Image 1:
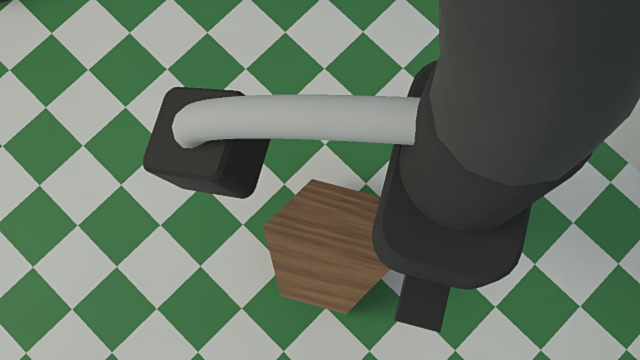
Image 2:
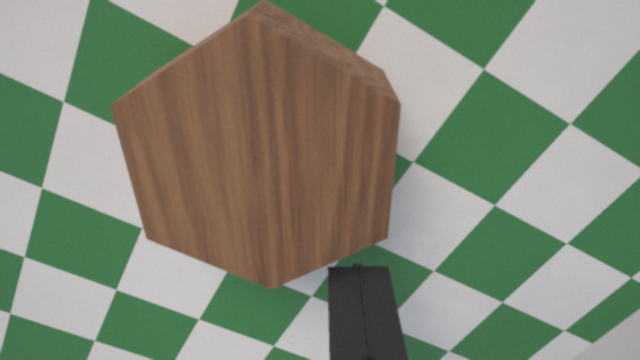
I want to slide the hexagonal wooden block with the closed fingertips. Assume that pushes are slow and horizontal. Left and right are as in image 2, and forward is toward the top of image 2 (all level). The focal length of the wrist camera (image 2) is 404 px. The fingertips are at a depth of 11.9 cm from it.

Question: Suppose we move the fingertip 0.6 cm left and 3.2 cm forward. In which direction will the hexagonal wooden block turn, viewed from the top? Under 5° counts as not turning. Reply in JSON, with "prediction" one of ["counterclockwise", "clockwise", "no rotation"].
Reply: {"prediction": "counterclockwise"}
